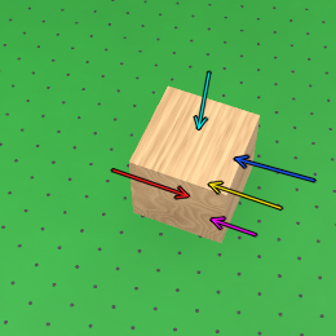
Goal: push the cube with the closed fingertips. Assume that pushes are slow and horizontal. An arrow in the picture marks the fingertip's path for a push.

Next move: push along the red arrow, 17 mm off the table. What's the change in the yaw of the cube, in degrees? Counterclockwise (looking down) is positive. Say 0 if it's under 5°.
41
